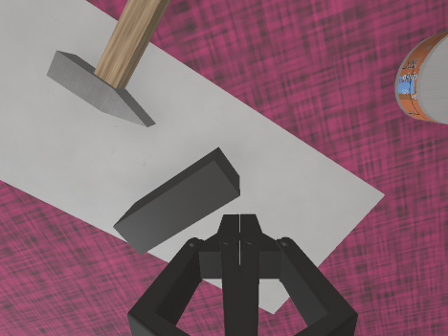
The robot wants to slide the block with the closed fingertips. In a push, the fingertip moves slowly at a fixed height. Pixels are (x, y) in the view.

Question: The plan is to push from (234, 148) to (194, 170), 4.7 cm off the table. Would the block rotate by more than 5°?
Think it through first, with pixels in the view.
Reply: In the view, it goes mostly left.
The center of mass is at (180, 199). Projected to the push's height, it's at (176, 208).
The push's line passes above the center of mass.
Pushing left, above the center of mass, turns it counterclockwise.
Answer: Yes
